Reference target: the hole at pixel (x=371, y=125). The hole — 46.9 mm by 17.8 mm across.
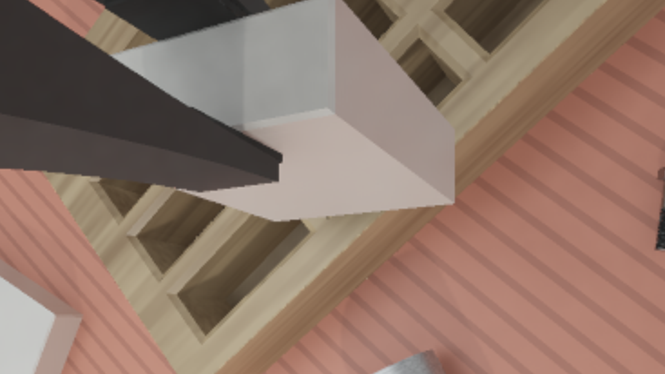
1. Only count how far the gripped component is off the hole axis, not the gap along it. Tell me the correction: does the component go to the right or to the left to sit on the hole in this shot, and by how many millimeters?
To the left, 3.3 millimeters
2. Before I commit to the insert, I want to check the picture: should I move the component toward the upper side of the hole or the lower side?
Move it toward the upper side in the picture.
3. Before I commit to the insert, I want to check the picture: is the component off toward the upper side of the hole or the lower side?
It's off toward the lower side in the picture.
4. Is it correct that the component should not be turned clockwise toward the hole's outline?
Yes
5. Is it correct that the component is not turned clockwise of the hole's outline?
No
